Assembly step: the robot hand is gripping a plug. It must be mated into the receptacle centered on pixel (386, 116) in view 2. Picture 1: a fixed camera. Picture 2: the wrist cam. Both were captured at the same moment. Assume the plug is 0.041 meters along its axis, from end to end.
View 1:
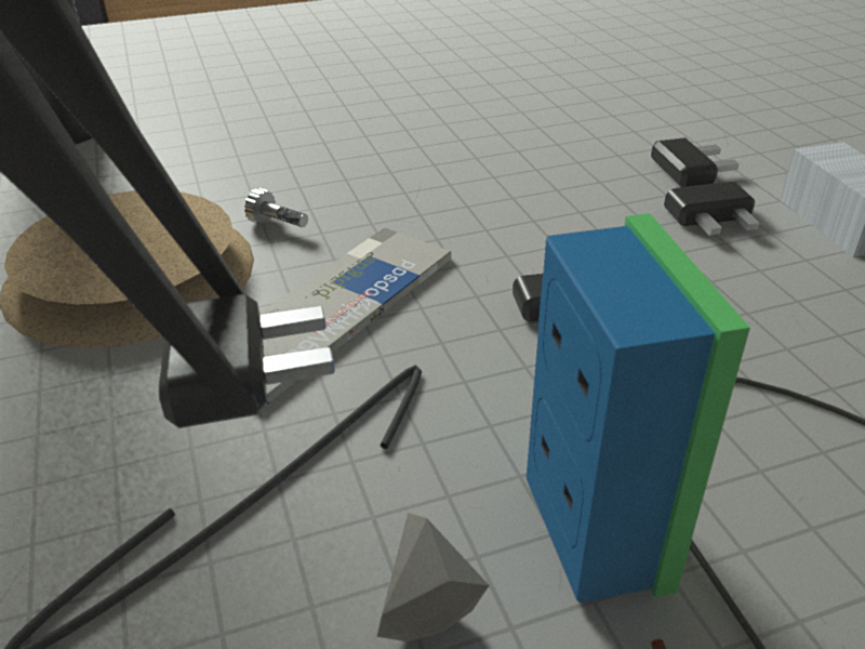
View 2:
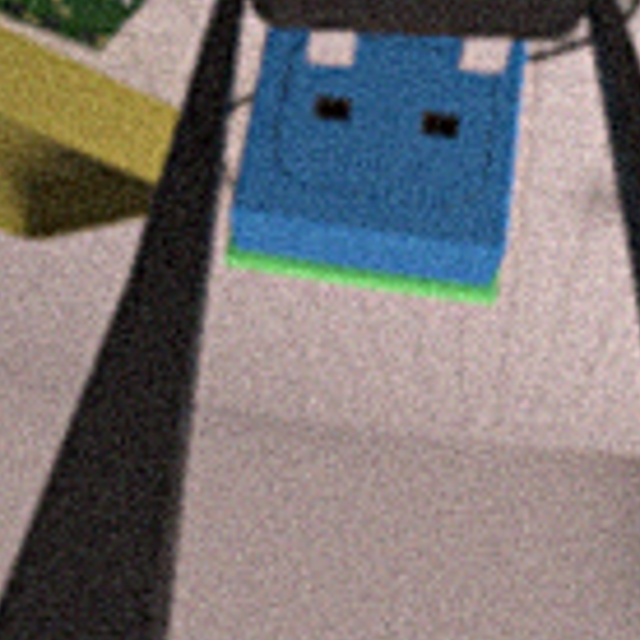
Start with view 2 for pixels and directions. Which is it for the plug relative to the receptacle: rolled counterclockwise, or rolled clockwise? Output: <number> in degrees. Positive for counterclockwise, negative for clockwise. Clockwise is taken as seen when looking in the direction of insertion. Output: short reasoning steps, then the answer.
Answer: Across its leading end, its midline runs from (309, 52) to (501, 61)
Matched to the receptacle, that would run from (311, 42) to (500, 70)
So it's rolled about 6° counterclockwise
=> 6

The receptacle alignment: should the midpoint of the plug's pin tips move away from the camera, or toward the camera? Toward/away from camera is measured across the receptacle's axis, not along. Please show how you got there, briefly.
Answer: View 2: leading end at (405, 57), receptacle at (386, 116)
View 1: leading end at (328, 338), receptacle at (569, 358)
Let g be the gap along the axis, d the offset away from view 2's camera, and s the offset to the right in view 2
s ≈ 1.7 mm
In view 2 it looks 9.2 mm out along the axis: 0.38 g + 0.92 d - 0.01 s = 9.2
In view 1 it looks 60.8 mm out along the axis: 0.95 g + 0.21 d + 0.24 s = 60.8
Solving: g = 67.5 mm, d = -17.9 mm
=> Away
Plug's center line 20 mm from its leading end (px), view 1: (252, 350)
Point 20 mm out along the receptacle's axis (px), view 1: (502, 368)
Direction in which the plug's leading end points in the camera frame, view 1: [0.98, -0.16, 0.15]
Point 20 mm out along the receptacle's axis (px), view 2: (392, 76)
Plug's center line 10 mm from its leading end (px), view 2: (411, 25)
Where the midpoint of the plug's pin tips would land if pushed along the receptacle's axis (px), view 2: (381, 202)
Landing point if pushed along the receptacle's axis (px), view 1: (573, 303)
